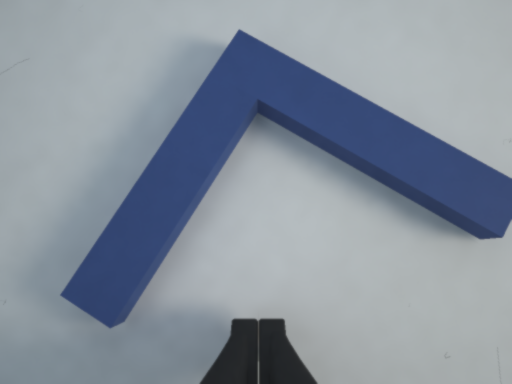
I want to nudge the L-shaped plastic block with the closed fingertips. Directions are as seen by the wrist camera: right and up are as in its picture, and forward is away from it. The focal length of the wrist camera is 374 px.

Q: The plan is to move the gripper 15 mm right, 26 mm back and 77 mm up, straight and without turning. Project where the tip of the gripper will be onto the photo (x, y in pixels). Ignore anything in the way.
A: (329, 27)

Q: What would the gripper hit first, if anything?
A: Nothing

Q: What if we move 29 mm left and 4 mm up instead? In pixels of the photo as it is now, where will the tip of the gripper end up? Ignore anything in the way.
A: (155, 326)
